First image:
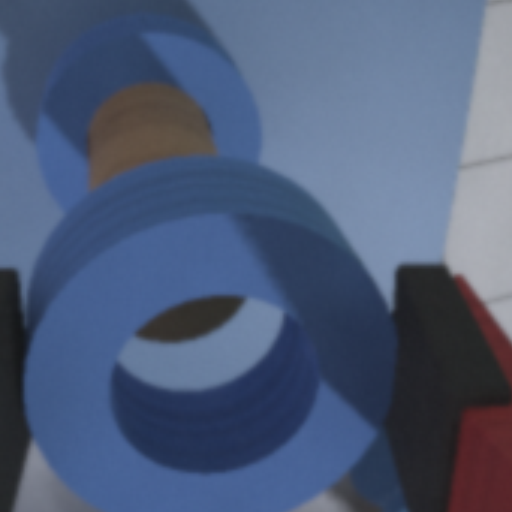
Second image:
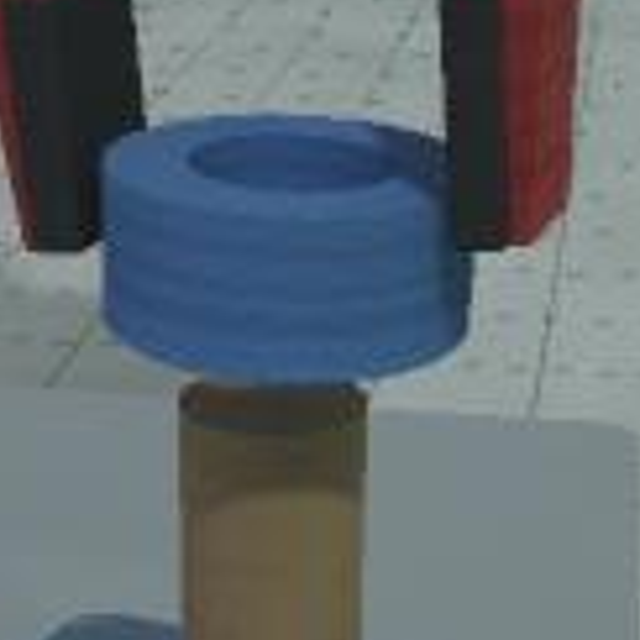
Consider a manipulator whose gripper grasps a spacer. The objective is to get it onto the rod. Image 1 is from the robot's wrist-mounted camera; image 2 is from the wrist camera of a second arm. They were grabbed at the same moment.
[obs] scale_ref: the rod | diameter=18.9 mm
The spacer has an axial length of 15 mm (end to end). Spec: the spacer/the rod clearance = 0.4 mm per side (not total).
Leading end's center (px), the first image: (193, 312)
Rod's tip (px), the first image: (172, 271)
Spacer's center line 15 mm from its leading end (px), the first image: (215, 388)
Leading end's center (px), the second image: (285, 318)
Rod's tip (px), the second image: (272, 399)
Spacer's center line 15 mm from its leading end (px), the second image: (292, 163)
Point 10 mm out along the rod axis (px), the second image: (272, 302)
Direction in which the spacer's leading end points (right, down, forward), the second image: [-0.03, 0.87, 0.50]
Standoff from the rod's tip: 0.88 cm
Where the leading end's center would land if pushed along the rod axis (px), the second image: (284, 403)
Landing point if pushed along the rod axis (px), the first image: (185, 275)

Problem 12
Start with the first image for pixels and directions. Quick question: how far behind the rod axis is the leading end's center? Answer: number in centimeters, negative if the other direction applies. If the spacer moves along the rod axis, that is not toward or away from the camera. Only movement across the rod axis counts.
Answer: 0.08

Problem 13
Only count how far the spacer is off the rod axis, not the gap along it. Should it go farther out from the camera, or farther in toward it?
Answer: Farther in toward the camera, 0.8 mm.

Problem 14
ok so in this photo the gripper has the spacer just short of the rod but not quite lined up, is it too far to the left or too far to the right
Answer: too far to the right

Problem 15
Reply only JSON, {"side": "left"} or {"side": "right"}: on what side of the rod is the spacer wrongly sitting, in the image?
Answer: {"side": "right"}
